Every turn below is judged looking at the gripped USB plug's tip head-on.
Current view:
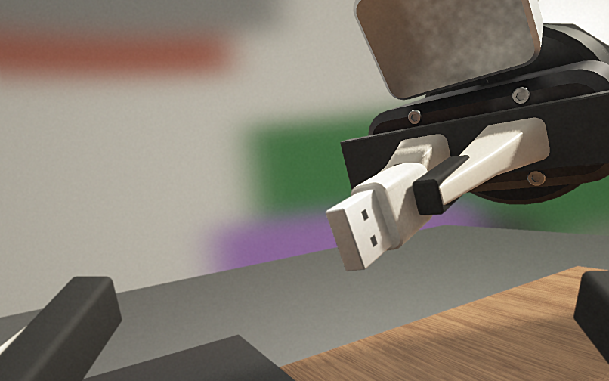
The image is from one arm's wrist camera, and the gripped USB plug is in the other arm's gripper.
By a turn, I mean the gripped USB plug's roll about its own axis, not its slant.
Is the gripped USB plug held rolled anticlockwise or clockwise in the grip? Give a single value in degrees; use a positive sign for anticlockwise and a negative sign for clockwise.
6
